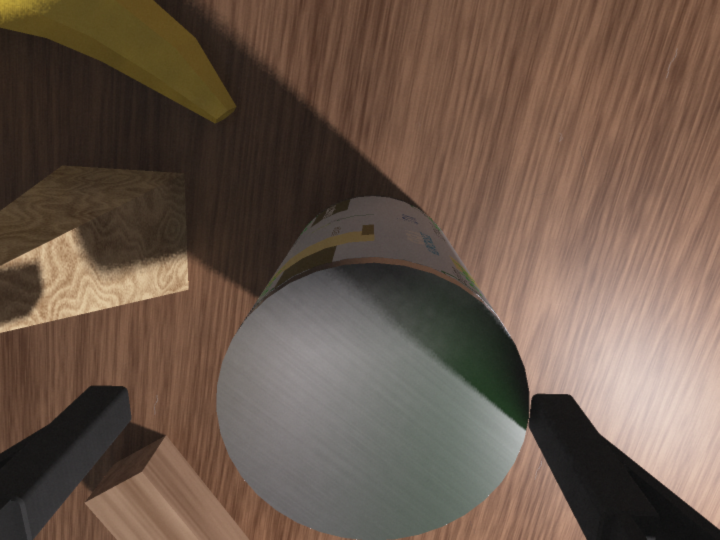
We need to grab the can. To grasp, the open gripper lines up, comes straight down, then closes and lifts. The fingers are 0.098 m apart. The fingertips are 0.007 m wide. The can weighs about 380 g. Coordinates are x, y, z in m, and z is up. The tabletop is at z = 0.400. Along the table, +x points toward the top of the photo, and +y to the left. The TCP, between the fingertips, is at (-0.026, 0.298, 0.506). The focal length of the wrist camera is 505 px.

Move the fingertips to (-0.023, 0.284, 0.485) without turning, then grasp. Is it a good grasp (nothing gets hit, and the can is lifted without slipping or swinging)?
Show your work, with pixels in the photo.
Open fingertips: (212, 354) and (558, 360)
Their height above the table: 0.085 m
Way in: clear.
The fingers overlap it by 0.025 m from their tips.
Width at the pads: 0.073 m
Once gripped, the pads press on it head-on.
Weight: about 380 g
Center of mass: (372, 324), 0.003 m horizontally from the middle of where it's gripped
The pads can hold that.
Answer: Yes.
